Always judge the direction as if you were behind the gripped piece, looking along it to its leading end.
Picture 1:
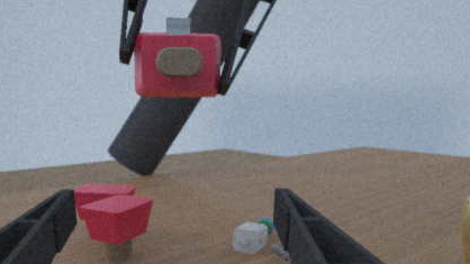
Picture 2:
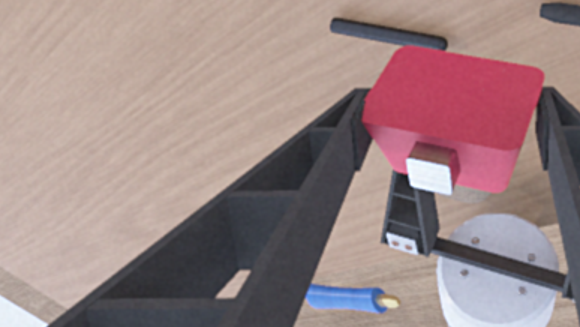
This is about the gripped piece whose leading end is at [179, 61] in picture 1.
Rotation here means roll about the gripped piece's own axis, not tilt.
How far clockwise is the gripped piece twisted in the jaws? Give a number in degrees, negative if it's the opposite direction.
17
